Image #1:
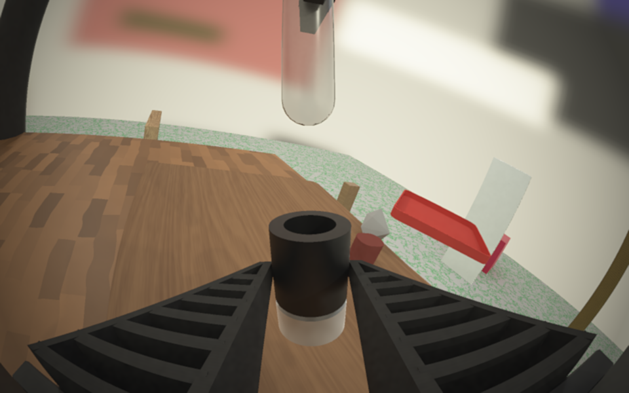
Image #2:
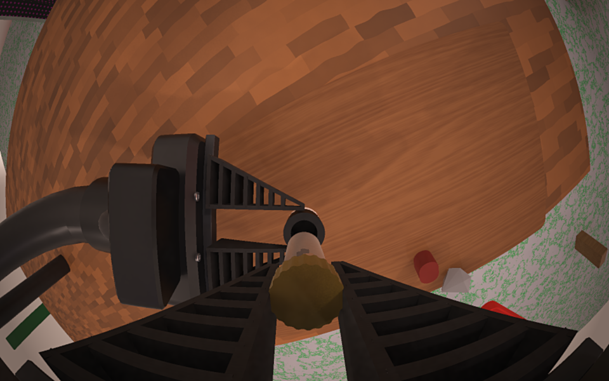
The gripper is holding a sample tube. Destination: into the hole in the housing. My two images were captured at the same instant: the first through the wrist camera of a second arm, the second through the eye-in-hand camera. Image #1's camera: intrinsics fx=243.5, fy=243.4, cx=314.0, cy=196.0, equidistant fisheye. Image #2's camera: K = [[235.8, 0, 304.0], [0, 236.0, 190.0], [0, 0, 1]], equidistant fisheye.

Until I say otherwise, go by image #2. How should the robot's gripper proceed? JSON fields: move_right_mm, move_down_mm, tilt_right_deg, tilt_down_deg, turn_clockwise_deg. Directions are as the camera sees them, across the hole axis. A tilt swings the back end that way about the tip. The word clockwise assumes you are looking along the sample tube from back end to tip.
{"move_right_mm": 0.4, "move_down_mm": 0.0, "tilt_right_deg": 0, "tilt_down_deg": 0, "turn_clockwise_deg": 0}
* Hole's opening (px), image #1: [309, 223]
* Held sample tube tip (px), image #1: [308, 125]
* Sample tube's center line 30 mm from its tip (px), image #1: [308, 13]
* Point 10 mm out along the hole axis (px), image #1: [309, 186]
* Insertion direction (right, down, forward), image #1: [0.01, 0.96, 0.26]
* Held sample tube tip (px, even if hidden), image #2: [303, 244]
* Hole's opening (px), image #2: [304, 233]
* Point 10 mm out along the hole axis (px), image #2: [304, 237]
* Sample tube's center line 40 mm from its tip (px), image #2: [305, 281]
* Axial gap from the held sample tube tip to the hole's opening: 25.3 mm
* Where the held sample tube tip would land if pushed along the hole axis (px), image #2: [303, 233]
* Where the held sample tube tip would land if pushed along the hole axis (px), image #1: [309, 224]
